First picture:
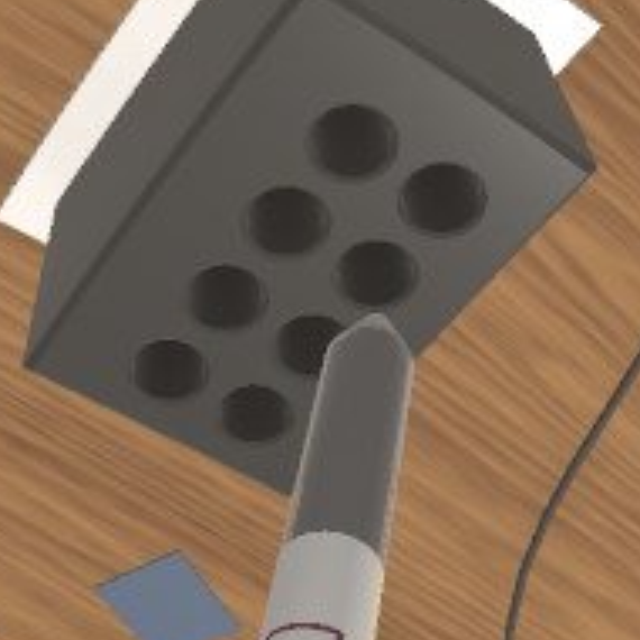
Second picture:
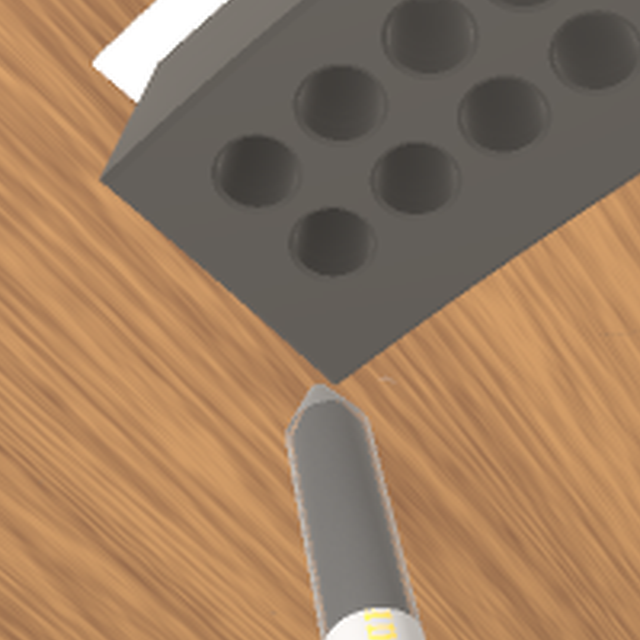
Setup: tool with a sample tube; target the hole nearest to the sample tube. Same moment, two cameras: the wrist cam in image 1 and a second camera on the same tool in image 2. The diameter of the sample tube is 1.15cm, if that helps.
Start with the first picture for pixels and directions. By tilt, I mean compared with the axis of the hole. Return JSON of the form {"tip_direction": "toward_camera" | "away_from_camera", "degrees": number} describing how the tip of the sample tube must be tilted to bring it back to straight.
{"tip_direction": "toward_camera", "degrees": 2}
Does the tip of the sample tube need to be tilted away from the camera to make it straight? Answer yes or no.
no
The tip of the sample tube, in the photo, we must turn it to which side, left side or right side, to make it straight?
left
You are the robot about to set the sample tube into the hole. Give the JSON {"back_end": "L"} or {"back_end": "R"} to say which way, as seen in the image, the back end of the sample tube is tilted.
{"back_end": "L"}
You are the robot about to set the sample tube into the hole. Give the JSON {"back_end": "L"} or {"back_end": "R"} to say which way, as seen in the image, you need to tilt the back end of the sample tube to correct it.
{"back_end": "R"}
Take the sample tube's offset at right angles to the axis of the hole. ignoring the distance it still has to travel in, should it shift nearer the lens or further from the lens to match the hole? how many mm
nearer the lens, 2.2 mm
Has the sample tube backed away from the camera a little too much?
Yes
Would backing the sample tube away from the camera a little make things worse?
Yes
